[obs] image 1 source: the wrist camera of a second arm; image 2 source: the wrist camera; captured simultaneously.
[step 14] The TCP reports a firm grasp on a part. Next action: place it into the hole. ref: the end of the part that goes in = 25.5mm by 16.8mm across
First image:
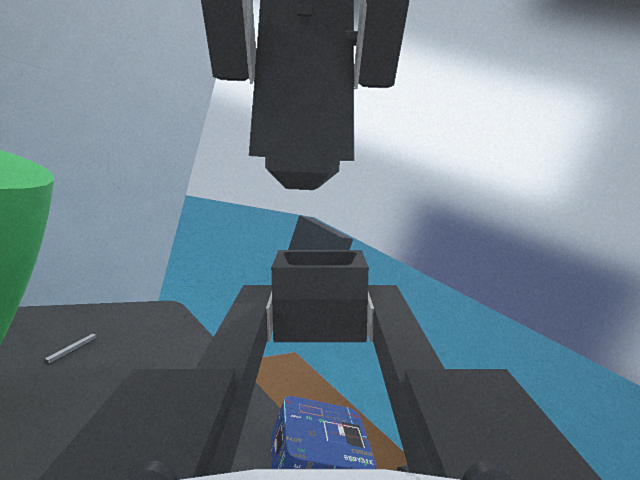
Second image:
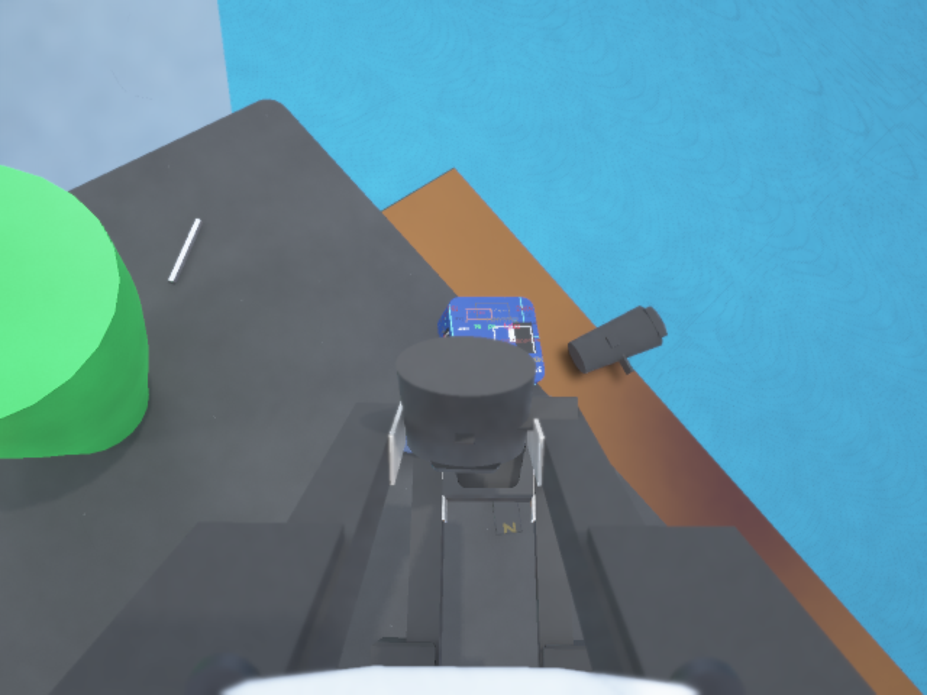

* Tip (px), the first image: [300, 188]
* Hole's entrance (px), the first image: [320, 258]
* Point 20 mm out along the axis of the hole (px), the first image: [320, 199]
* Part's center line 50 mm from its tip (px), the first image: [306, 22]
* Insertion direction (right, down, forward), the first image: [0.00, 0.97, 0.22]
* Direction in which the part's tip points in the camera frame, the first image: [-0.05, 0.97, 0.22]
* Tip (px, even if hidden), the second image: [465, 447]
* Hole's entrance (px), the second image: [487, 461]
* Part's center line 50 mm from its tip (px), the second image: [465, 407]
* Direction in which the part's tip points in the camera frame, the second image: [0.00, 0.34, 0.94]
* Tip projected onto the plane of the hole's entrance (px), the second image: [468, 460]
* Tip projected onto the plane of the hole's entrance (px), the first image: [301, 257]
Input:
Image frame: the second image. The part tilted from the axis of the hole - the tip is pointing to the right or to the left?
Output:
Left
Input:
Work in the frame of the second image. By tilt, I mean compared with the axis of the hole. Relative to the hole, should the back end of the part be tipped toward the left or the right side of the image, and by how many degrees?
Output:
Toward the left side, 3 degrees
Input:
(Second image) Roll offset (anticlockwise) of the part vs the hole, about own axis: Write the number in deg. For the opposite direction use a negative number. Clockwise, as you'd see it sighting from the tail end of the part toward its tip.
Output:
-1
